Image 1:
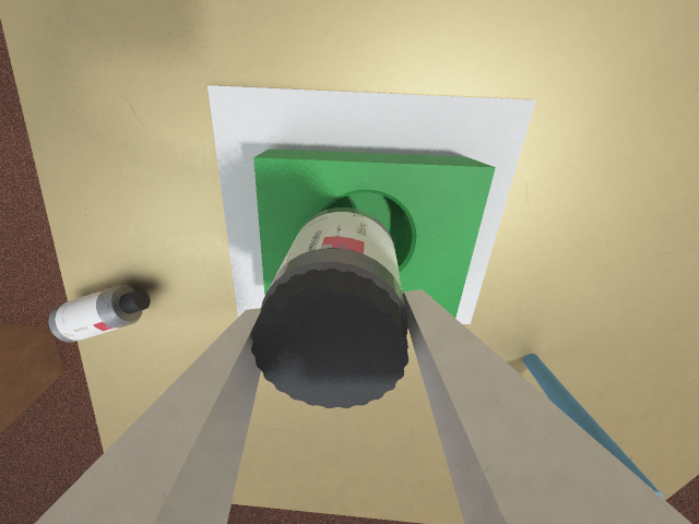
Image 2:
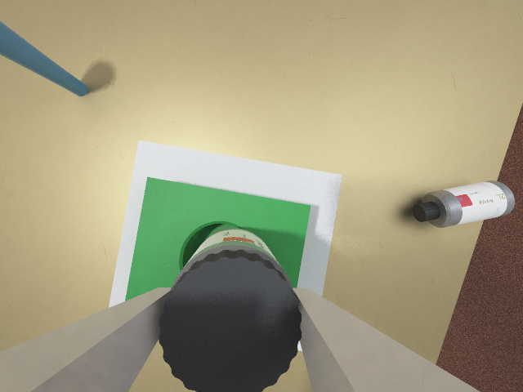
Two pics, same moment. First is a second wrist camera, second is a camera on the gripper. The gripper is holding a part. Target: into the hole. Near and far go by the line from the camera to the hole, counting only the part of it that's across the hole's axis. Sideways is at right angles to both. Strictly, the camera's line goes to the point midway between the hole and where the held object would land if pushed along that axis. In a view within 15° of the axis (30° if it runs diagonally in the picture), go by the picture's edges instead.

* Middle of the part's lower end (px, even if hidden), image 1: (344, 254)
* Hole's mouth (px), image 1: (363, 242)
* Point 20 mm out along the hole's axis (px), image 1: (366, 257)
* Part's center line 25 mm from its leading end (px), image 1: (340, 277)
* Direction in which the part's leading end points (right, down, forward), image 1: [0.09, -0.46, 0.88]
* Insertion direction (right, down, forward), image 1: [0.00, -0.45, 0.89]
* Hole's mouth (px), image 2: (219, 262)
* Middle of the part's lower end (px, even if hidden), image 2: (233, 267)
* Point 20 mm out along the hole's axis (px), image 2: (214, 270)
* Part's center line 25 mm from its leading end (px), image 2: (233, 279)
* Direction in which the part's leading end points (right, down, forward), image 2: [-0.07, 0.02, 1.00]
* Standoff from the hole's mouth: 12.7 mm
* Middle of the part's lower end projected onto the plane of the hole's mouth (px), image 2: (235, 261)
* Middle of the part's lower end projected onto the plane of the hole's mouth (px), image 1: (343, 244)
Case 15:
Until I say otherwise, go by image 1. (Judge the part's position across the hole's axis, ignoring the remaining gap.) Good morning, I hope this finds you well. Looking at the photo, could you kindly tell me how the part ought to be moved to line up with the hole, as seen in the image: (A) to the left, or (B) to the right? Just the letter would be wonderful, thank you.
B
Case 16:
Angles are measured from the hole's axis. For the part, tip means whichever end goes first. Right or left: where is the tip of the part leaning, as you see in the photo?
right
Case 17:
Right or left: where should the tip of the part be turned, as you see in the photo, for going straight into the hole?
left
